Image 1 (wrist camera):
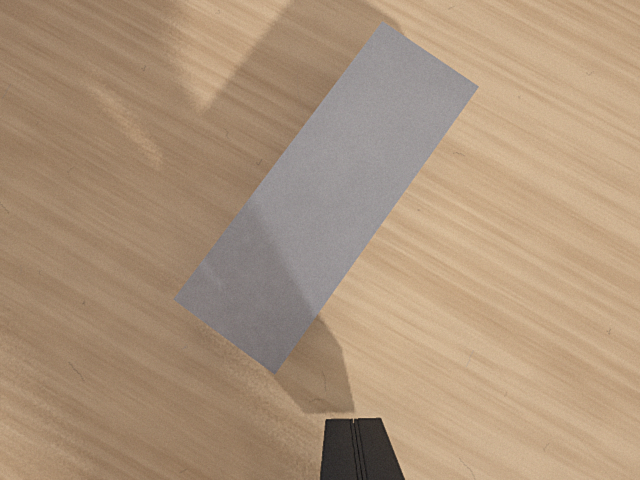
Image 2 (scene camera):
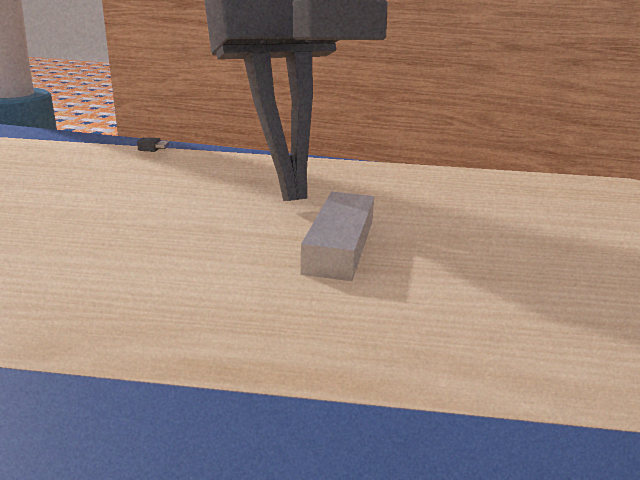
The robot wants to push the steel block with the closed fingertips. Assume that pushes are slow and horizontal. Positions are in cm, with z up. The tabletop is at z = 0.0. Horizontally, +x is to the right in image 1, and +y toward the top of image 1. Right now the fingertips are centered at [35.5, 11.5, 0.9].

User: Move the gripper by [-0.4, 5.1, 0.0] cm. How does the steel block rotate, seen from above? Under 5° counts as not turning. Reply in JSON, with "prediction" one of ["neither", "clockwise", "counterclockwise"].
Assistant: {"prediction": "clockwise"}
